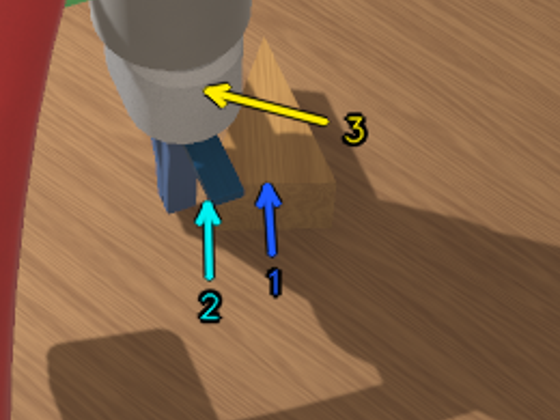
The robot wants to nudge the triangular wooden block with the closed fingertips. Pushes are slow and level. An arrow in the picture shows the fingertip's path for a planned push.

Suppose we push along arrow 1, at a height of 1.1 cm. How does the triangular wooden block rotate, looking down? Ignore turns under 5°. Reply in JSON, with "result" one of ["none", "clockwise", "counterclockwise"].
{"result": "none"}

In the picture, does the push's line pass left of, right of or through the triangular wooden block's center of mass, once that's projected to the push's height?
Through it

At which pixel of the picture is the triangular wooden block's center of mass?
(267, 156)

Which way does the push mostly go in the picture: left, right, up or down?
up
